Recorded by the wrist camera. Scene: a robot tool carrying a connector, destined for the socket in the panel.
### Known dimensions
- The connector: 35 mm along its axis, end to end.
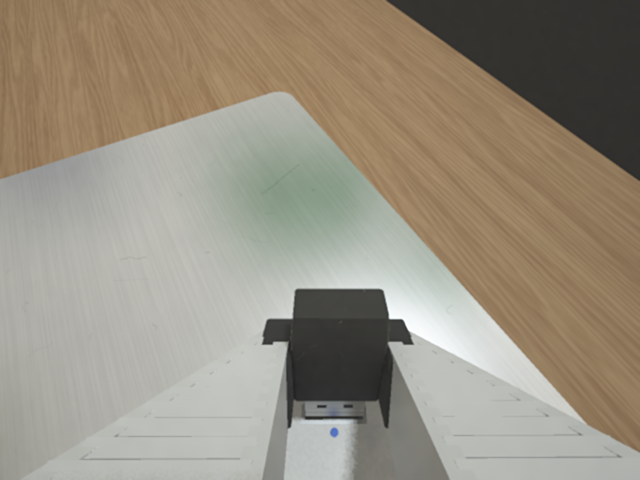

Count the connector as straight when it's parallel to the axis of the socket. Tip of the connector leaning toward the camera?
Yes
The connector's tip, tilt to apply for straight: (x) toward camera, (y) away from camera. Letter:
y
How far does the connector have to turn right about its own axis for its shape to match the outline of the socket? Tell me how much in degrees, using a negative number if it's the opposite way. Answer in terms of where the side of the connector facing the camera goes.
0
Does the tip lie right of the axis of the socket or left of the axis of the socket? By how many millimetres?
0.0 mm
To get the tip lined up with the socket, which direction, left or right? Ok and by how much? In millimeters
0.0 mm
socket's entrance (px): (333, 409)
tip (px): (334, 407)
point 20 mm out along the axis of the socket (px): (337, 380)
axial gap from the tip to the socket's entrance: 1.8 mm
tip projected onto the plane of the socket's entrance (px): (333, 409)
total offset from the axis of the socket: 0.1 mm
